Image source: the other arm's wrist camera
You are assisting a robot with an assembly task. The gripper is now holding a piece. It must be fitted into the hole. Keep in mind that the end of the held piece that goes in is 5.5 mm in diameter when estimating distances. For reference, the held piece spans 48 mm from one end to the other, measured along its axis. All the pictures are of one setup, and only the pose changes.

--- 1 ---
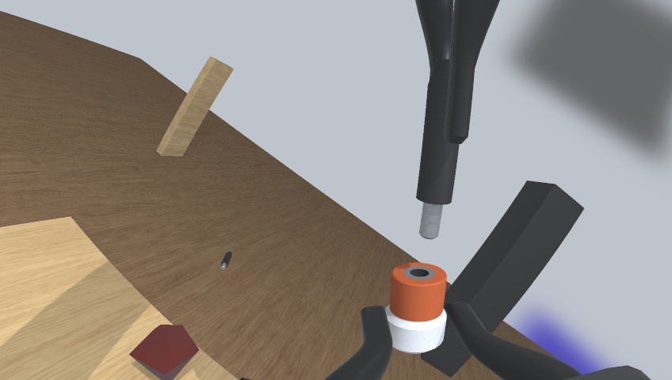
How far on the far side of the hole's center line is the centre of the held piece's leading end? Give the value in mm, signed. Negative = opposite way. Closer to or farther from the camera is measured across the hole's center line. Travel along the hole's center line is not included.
-2
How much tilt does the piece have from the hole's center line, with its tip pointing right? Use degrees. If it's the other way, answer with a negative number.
-4
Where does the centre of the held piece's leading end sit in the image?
(428, 236)
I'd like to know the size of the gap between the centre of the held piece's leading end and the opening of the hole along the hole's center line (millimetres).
12 mm

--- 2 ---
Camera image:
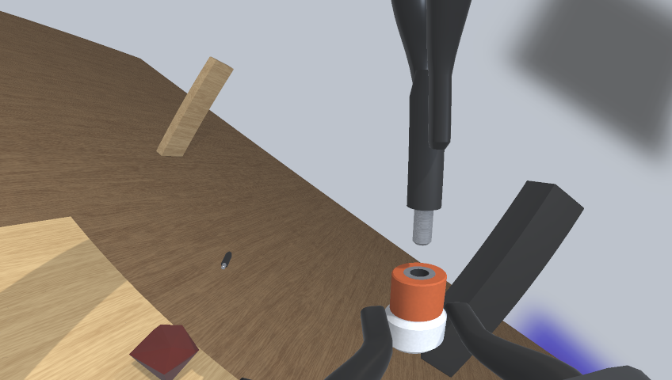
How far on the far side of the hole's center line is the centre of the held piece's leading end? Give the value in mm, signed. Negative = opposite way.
0
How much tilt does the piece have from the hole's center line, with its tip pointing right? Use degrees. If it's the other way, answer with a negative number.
0
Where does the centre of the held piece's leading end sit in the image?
(421, 243)
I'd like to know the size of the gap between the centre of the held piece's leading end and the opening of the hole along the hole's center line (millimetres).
9 mm

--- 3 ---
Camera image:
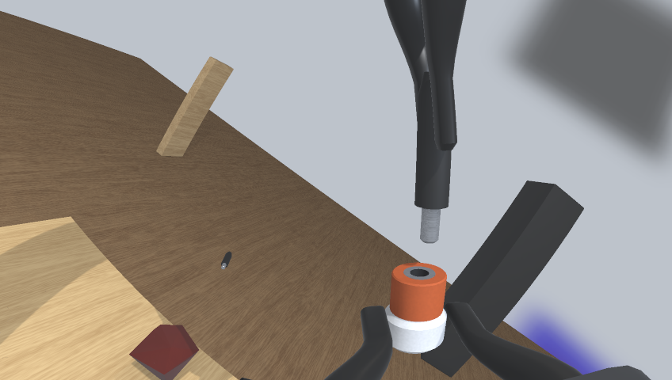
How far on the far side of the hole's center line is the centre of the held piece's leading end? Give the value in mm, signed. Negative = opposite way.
3
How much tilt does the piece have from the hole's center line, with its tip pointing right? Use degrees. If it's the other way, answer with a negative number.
0
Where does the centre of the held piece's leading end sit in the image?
(429, 241)
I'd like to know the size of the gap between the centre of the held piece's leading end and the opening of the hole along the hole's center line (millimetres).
9 mm

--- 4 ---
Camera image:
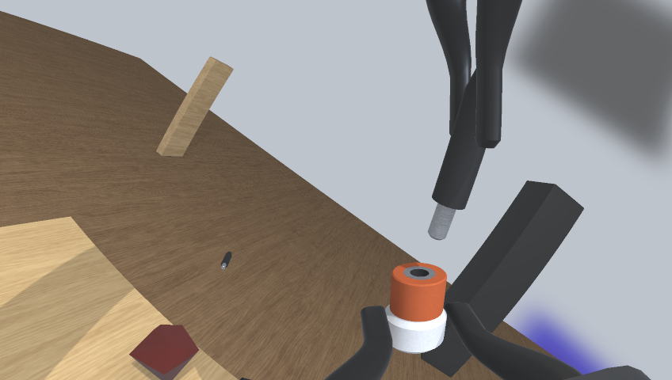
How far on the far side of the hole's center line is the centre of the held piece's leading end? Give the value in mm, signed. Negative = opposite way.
-1
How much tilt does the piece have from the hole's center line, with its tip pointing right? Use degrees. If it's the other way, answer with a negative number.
-15
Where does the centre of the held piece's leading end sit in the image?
(435, 236)
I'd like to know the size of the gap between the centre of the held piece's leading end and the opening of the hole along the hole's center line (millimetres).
12 mm

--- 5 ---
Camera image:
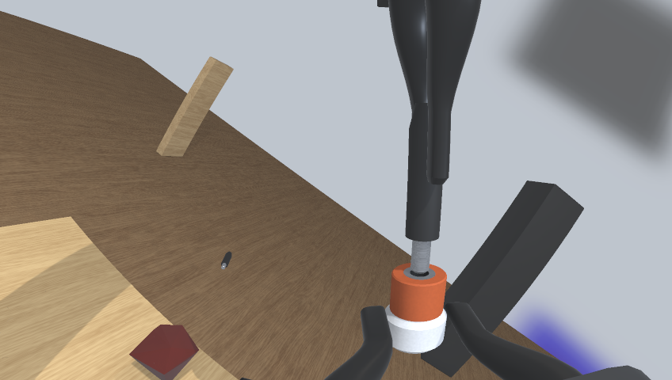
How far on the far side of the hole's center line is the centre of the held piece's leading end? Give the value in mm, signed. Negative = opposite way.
0
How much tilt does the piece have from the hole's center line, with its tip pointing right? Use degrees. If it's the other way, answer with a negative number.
0
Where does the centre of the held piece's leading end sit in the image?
(419, 271)
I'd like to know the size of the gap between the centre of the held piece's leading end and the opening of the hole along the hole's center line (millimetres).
1 mm
